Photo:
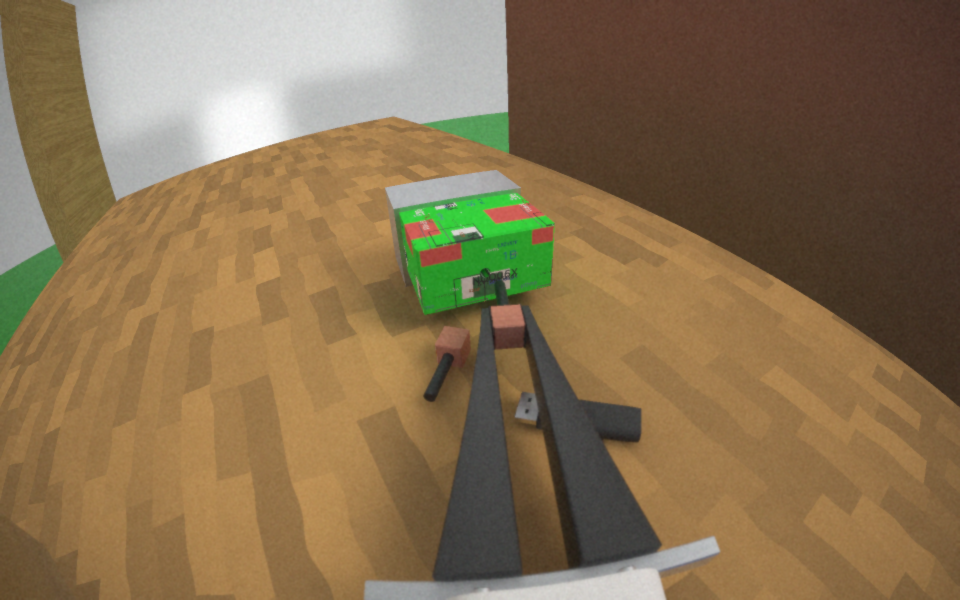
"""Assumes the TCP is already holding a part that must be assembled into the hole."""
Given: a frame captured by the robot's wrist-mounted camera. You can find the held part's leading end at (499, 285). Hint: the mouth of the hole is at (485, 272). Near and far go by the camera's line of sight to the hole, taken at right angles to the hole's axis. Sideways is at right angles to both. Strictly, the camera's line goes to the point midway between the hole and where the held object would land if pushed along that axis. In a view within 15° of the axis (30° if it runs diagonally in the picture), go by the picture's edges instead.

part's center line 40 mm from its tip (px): (509, 338)
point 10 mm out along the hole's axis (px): (492, 283)
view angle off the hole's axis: 36 degrees
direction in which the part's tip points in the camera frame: [-0.06, -0.57, 0.82]
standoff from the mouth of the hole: 8.2 mm
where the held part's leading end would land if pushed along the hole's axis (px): (493, 276)
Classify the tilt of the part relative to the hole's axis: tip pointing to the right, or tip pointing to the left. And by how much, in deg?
right, 14 degrees
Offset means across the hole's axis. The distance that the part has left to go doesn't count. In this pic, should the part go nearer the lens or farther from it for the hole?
Nearer
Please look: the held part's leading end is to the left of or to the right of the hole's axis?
right
